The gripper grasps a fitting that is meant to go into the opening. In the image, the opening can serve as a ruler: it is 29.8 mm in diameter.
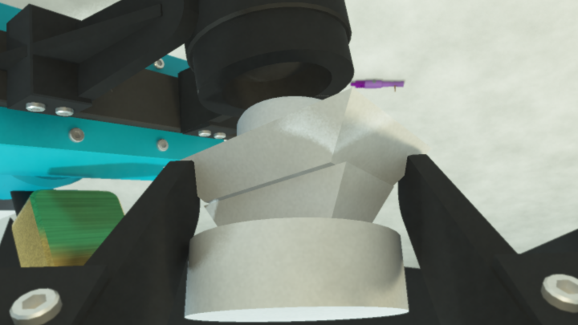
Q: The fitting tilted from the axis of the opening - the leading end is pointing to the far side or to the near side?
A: far side
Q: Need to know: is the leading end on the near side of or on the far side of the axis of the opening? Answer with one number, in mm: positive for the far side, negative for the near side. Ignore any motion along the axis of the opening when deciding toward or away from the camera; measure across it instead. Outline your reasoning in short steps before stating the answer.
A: Leading end at [292, 123], opening at [277, 88]
Gap along the axis ≈ 13.2 mm
Pushed straight in, it lands at [283, 73]
Its miss has a component of 13.6 px to the near side
Scale that way ≈ 1.58 px/mm
Offset = 13.6 / 1.58 = 8.6 mm
So: -8.6
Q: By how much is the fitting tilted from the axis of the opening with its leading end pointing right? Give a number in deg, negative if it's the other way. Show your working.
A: Leading end at [292, 123]
30 mm back along its center line: [295, 246]
If it were straight, that would be at [316, 246]
The difference has a component of 19.9 px left
At about 4.46 px/mm, that's 19.9 / 4.46 = 4.5 mm
Its tail end leans asin(4.5 / 30) = 9° that way, so its leading end points right
So: 9
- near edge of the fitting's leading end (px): [289, 96]
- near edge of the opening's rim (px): [272, 64]
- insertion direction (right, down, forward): [-0.18, -0.97, 0.19]
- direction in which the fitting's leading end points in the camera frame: [-0.03, -0.94, 0.35]
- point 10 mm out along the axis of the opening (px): [284, 123]
